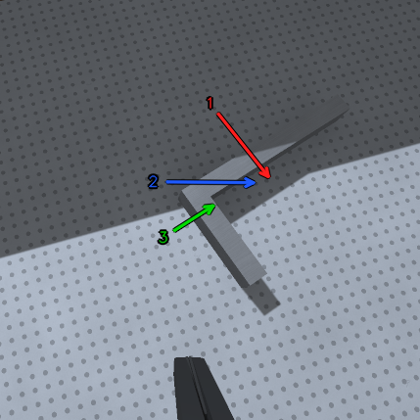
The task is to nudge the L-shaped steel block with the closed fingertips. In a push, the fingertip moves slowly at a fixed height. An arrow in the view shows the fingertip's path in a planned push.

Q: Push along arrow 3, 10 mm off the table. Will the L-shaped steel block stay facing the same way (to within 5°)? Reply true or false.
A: true
